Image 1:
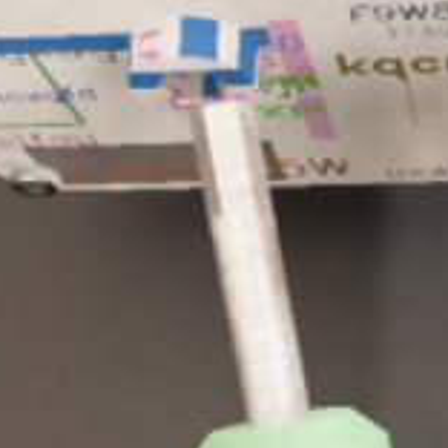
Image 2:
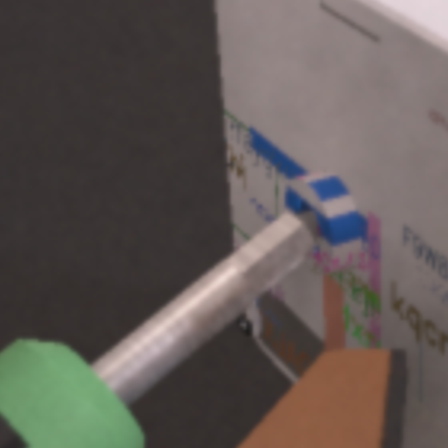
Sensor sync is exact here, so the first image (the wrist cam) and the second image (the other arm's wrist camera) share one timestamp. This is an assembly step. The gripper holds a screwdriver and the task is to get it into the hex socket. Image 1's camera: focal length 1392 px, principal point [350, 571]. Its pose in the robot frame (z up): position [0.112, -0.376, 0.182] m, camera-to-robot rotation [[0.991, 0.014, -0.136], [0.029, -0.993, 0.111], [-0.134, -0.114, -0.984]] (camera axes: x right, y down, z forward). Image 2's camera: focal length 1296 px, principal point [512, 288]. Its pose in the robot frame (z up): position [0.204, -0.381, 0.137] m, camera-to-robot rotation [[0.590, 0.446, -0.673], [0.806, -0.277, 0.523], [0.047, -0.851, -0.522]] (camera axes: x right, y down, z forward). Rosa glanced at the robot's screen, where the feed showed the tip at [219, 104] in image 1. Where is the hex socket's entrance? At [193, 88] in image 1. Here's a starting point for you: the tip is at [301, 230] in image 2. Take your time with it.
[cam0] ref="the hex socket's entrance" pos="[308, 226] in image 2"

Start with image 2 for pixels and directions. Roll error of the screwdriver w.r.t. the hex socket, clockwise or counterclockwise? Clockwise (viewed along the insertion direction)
Clockwise
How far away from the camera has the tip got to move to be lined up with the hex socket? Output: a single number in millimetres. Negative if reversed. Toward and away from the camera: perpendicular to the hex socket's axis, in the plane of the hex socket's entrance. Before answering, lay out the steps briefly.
Image 2: tip at [301, 230], hex socket at [308, 226]
Image 1: tip at [219, 104], hex socket at [193, 88]
Let g be the gap along the axis, d the offset away from image 2's camera, and s the offset downward in image 2
s ≈ 0.2 mm
In image 2 it looks 0.9 mm out along the axis: 0.91 g + 0.4 d = 0.9
In image 1 it looks 2.5 mm across the axis (right is positive): -0.68 d + 0.73 s = 2.5
Solving: g = 2.5 mm, d = -3.5 mm
Final answer: 3.5
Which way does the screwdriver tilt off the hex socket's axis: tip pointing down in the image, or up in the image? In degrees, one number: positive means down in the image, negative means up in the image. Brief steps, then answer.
Tip at [301, 230]
30 mm back along its center line: [101, 393]
If it were straight, that would be at [53, 301]
The difference has a component of 102.5 px down in the image
At about 9.19 px/mm, that's 102.5 / 9.19 = 11.2 mm
Its tail end leans asin(11.2 / 30) = 22° that way, so its tip points up in the image
Final answer: -22
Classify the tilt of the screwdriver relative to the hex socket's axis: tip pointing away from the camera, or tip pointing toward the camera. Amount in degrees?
Toward, 3 degrees
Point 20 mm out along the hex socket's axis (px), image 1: [184, 293]
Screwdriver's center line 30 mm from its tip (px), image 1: [280, 421]
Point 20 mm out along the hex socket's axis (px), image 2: [153, 270]
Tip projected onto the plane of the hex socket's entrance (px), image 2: [320, 225]
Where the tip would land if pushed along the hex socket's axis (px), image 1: [220, 79]
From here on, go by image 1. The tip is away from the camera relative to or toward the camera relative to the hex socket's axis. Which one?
Toward
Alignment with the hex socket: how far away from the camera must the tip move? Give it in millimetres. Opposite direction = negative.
2.4
